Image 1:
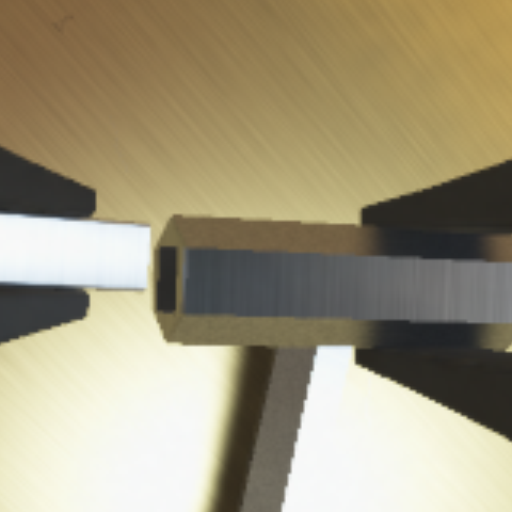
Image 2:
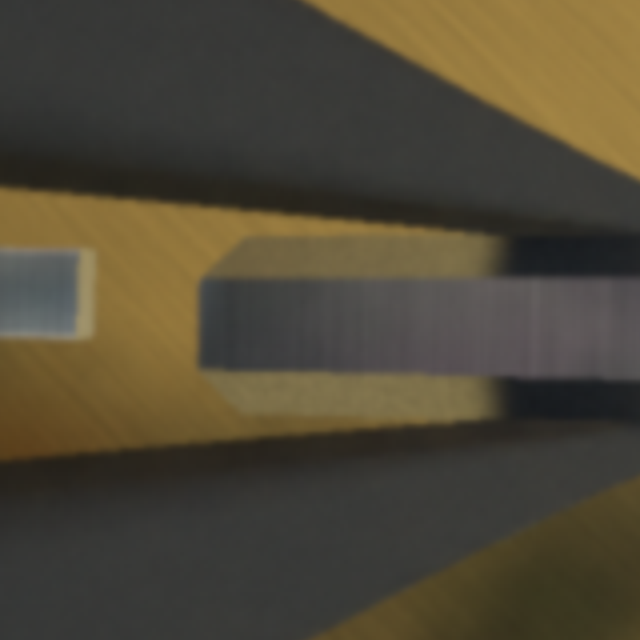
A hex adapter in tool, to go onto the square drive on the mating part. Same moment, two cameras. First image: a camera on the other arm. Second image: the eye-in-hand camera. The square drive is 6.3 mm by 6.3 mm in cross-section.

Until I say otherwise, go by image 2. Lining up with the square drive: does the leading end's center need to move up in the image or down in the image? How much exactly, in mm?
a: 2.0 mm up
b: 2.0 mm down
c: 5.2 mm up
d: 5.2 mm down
a

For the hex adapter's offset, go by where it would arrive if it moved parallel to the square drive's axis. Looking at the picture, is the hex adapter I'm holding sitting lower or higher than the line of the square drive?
lower

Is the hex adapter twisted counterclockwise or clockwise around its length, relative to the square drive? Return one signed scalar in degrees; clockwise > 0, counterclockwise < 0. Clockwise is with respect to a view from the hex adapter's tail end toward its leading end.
1

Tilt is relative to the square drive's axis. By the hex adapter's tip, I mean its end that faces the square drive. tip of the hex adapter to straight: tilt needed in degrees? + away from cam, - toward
-30°

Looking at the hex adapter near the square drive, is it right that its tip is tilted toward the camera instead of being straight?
No

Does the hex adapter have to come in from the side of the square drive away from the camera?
Yes

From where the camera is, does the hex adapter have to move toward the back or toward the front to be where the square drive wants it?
front

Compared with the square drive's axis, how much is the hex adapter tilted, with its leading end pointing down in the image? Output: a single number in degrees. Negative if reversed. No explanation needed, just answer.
1
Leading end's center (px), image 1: [166, 279]
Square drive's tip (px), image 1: [124, 256]
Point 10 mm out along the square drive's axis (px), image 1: [196, 260]
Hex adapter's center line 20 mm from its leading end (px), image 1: [348, 286]
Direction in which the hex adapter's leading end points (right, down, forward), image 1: [-0.84, -0.02, -0.54]
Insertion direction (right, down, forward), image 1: [-0.46, 0.00, -0.89]
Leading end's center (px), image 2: [239, 324]
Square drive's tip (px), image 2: [86, 293]
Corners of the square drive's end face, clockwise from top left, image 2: [79, 248], [96, 249], [93, 337], [76, 339]
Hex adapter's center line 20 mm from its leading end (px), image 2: [462, 326]
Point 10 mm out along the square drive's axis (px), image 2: [216, 296]
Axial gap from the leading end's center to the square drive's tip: 11.2 mm
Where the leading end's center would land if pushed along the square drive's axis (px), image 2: [98, 321]
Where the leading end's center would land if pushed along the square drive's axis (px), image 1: [86, 275]
